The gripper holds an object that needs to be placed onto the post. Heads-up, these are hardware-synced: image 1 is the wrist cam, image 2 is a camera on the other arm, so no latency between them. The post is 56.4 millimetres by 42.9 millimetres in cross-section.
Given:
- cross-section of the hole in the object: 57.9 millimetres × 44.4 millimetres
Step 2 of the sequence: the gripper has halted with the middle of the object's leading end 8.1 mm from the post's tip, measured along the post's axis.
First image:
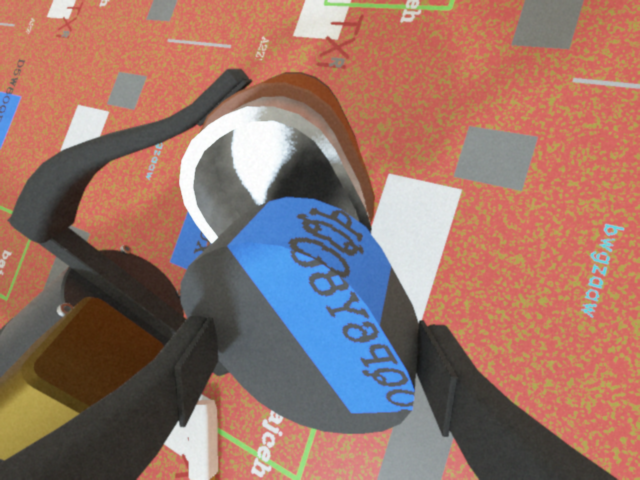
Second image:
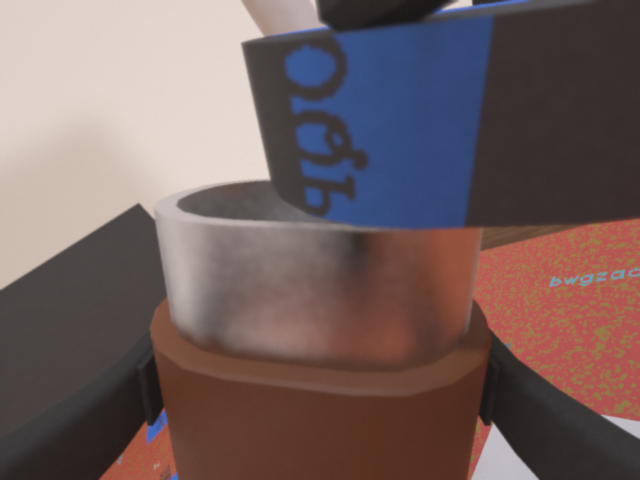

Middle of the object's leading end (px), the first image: (318, 296)
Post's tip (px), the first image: (279, 216)
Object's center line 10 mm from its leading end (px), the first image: (306, 323)
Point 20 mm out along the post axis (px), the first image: (268, 256)
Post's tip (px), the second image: (317, 195)
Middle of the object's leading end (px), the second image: (453, 151)
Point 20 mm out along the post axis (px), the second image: (316, 78)
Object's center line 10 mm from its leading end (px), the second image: (460, 87)
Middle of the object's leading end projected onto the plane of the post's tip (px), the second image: (448, 199)
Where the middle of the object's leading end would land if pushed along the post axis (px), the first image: (318, 279)
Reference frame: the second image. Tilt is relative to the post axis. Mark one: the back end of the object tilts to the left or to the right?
left
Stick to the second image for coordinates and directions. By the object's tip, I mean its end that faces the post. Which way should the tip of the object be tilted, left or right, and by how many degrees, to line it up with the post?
Left, 4 degrees
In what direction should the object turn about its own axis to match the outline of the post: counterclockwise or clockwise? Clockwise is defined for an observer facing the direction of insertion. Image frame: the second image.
Clockwise
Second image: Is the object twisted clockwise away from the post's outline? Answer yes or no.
No
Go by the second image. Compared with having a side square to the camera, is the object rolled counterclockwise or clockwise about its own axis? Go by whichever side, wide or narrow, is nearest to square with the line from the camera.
Counterclockwise
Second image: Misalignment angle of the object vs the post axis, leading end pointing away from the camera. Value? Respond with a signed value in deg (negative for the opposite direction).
+16
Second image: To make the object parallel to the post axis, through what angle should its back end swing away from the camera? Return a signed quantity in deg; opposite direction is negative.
+16
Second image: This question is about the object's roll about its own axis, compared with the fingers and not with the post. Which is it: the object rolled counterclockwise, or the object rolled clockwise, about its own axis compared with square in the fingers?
Counterclockwise
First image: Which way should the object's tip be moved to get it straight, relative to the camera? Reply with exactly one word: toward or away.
away
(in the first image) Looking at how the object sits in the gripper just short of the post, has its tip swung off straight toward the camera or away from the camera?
Its tip has swung 7° toward the camera.
